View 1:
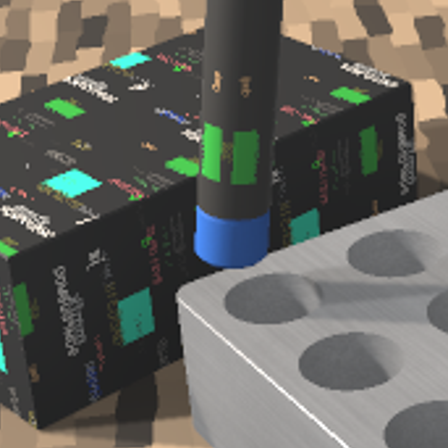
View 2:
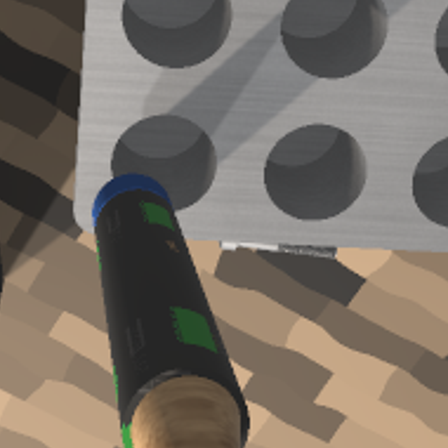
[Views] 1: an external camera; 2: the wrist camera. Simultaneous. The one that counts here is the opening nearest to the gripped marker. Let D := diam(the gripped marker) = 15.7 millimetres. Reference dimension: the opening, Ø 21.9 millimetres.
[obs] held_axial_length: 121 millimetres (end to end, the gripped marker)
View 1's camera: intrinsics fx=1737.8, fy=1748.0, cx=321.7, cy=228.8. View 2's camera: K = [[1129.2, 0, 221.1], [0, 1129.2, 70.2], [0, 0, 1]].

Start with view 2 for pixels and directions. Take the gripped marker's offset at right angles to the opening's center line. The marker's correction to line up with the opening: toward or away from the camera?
Toward
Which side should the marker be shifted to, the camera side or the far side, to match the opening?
The camera side, 5.1 mm.
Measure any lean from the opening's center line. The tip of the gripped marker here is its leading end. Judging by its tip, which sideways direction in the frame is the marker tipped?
Left
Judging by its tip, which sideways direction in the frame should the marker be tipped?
Right
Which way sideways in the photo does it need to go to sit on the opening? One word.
right
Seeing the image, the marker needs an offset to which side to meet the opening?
The right
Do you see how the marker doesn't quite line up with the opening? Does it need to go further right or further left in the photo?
It needs to go further right.
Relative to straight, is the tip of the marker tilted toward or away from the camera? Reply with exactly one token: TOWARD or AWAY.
AWAY
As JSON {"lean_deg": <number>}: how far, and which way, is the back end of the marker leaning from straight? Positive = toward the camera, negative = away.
{"lean_deg": 7}
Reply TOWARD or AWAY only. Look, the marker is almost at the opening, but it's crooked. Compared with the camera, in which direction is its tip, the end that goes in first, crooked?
AWAY
